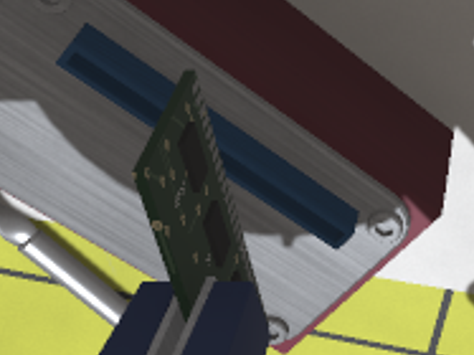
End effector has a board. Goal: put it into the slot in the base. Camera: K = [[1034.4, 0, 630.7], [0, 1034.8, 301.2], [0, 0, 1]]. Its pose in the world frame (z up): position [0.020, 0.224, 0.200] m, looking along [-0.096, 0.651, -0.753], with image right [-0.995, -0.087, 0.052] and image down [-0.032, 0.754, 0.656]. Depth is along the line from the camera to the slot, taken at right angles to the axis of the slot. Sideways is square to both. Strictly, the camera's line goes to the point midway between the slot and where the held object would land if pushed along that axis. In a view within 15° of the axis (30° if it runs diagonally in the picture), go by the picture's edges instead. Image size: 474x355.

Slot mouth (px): (215, 154)
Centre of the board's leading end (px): (231, 209)
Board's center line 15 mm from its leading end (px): (212, 260)
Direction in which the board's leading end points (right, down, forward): [-0.11, -0.62, 0.78]
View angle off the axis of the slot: 37°
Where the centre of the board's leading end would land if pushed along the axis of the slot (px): (246, 171)
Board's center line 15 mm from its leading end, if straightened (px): (208, 264)
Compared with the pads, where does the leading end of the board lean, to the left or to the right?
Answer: Left
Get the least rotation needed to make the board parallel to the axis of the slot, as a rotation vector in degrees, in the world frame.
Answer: [-3, 3, 0]
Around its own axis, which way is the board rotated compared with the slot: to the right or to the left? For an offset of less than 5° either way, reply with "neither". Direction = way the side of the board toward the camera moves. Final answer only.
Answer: Right
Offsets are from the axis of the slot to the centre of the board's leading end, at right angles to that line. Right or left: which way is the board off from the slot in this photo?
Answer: It's off to the right.
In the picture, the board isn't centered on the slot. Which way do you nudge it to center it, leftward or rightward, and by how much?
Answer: Leftward, 5.8 mm
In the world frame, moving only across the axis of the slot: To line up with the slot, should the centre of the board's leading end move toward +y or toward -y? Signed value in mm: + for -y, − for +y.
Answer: 3.2
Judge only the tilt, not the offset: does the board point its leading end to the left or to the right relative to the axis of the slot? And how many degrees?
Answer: Left, 1°
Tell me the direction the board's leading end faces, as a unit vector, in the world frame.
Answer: [0.05, 0.05, -1.00]
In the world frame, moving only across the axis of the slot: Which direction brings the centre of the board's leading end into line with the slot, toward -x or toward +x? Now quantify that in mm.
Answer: +x, 4.9 mm
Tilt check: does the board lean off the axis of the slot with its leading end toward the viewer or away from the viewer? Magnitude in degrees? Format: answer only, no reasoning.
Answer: Away, 4°
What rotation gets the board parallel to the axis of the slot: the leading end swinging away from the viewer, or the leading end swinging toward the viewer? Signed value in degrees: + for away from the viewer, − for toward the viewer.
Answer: -4
